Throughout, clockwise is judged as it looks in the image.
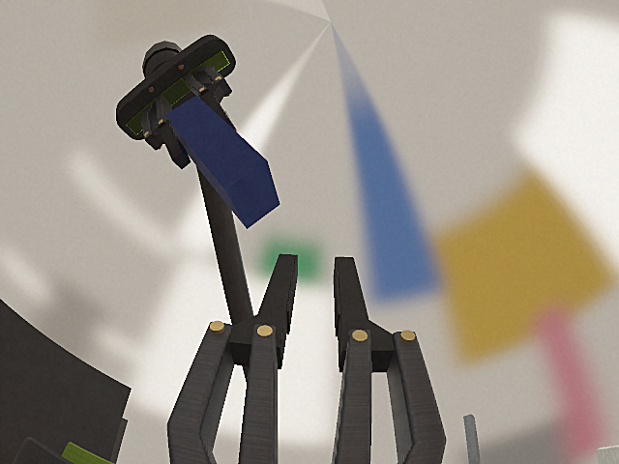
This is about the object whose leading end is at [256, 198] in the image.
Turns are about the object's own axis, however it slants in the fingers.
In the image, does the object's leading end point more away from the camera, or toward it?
Toward
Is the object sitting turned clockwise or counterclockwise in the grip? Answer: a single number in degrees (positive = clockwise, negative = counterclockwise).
+11
